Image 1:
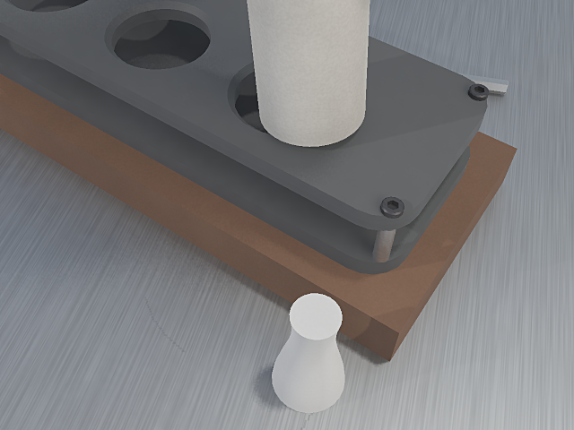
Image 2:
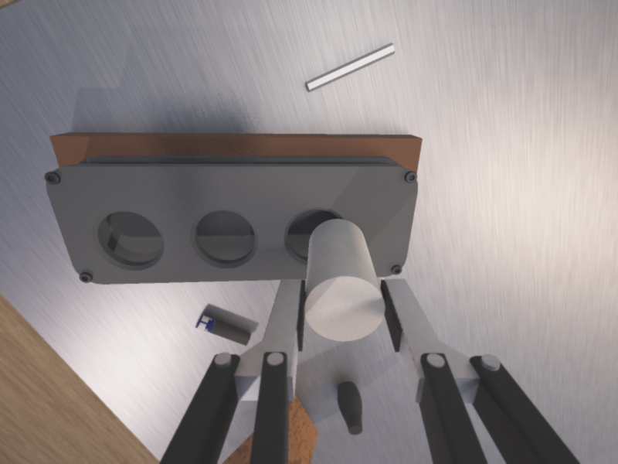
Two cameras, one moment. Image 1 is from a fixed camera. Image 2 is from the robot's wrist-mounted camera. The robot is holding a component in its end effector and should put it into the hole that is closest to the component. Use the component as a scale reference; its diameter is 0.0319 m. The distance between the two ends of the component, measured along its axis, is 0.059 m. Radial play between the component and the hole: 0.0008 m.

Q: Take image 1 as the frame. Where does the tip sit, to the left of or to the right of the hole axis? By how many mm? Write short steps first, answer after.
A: Tip at (312, 110), hole at (287, 93)
Gap along the axis ≈ 1.8 mm
Pushed straight in, it lands at (311, 115)
Its miss has a component of 25.9 px to the right
Scale that way ≈ 3.24 px/mm
Offset = 25.9 / 3.24 = 8.0 mm
Answer: right, 8.0 mm
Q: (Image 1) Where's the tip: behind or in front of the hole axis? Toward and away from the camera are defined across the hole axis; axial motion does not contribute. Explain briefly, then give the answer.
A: Image 1: tip at (312, 110), hole at (287, 93)
Image 2: tip at (336, 244), hole at (316, 238)
Let g be the gap along the axis, d the offset away from image 1's camera, and s the offset to the right in image 1
s ≈ 8.0 mm
In image 1 it looks -4.8 mm out along the axis: 0.75 g + 0.66 d - 0.02 s = -4.8
In image 2 it looks 6.1 mm out along the axis: 0.44 g - 0.85 d - 0.29 s = 6.1
Solving: g = 1.7 mm, d = -9.0 mm
Answer: in front
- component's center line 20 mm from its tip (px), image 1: (310, 55)
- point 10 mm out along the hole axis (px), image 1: (288, 68)
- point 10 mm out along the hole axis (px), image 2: (318, 246)
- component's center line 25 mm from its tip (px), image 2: (339, 267)
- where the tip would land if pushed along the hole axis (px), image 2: (336, 243)
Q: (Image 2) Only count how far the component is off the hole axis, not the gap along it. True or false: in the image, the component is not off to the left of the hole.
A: True
